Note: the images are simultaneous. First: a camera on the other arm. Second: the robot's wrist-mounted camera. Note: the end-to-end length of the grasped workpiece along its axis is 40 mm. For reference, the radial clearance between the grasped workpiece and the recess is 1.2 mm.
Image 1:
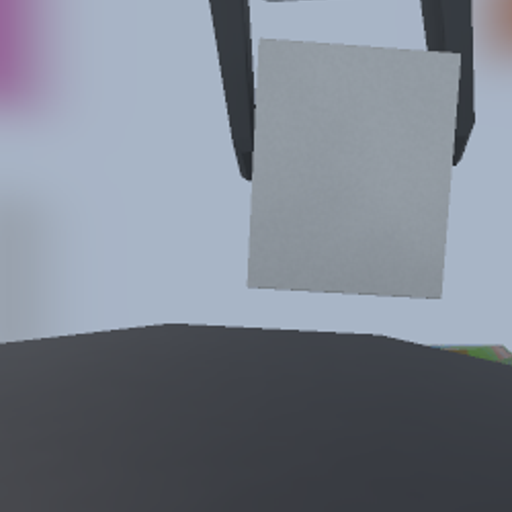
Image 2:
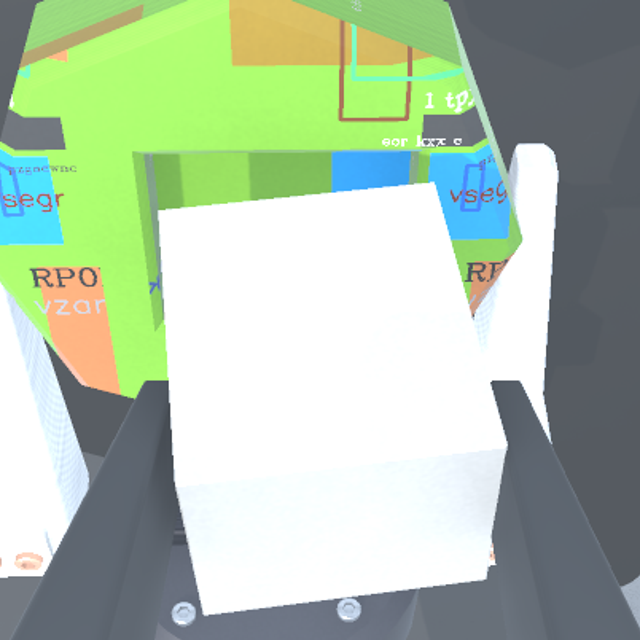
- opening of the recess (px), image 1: [330, 350]
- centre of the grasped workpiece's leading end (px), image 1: [340, 291]
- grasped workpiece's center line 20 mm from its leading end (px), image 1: [347, 183]
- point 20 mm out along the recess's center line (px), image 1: [326, 240]
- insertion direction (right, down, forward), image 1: [0.03, 1.00, 0.03]
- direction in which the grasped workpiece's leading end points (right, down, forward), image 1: [-0.06, 0.99, 0.12]
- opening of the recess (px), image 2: [284, 246]
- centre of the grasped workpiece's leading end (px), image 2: [301, 273]
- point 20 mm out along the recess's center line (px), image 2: [286, 346]
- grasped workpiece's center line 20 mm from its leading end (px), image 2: [321, 392]
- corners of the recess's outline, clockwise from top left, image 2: [142, 159], [420, 157], [407, 322], [163, 325]
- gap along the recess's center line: 10.9 mm
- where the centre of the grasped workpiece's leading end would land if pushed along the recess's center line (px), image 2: [300, 221]
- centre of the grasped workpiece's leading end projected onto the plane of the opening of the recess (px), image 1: [341, 349]
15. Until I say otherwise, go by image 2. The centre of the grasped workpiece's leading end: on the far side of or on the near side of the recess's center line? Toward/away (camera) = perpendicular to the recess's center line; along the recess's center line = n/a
near side
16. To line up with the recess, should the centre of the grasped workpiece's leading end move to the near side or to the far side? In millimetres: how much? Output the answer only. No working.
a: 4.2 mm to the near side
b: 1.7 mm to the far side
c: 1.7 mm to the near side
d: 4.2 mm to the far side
d
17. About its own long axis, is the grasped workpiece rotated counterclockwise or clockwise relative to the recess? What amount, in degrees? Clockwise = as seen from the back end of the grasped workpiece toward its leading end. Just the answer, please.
2° counterclockwise
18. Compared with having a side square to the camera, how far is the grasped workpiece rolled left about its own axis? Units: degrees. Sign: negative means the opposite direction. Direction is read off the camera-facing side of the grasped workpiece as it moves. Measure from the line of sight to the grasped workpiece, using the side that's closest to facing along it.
-4
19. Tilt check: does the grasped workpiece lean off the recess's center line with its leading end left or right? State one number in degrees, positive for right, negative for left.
-5
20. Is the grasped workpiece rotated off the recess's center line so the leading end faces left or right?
left
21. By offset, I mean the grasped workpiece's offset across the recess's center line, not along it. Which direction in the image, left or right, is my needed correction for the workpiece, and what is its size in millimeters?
Left, 2.3 mm
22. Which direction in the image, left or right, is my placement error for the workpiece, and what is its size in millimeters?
Right, 2.3 mm
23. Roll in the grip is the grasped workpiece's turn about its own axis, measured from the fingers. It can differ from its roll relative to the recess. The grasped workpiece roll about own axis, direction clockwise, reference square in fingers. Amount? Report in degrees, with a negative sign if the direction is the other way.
-1
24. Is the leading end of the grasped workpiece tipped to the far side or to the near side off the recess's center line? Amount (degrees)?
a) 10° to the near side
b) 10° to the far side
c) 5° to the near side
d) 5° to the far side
c
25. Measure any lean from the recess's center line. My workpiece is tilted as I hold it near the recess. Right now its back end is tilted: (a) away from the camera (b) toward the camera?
a
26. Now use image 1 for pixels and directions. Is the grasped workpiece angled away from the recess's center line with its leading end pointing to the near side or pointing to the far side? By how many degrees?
5° to the far side
